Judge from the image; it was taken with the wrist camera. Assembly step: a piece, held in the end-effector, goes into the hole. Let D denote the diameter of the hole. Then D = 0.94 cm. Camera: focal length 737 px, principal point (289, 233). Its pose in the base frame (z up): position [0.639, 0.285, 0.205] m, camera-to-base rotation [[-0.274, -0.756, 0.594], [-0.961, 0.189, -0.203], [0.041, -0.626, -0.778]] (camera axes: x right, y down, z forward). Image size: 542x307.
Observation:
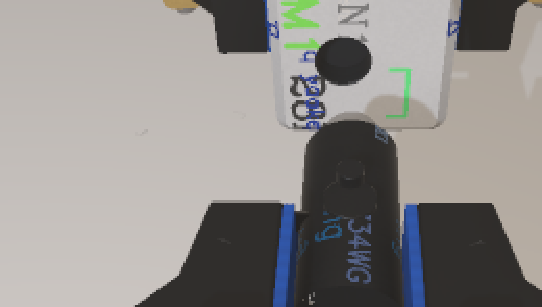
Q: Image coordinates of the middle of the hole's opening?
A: (343, 61)

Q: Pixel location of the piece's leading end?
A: (351, 131)

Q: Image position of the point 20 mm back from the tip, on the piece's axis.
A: (349, 227)

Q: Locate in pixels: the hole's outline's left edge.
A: (316, 61)

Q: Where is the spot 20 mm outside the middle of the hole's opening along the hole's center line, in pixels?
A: (341, 134)

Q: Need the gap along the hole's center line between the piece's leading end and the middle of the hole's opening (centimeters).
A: 1.95

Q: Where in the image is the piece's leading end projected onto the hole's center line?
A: (341, 132)

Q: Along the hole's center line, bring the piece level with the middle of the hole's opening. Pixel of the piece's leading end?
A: (352, 60)

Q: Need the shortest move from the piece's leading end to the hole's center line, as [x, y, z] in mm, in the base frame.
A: [0.5, 1.4, -0.4]

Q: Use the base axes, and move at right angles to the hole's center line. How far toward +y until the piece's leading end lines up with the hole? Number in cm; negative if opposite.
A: +0.14

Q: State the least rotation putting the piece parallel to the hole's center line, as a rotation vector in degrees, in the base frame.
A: [1, 3, 0]

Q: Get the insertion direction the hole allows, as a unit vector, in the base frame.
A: [0.94, -0.34, -0.08]
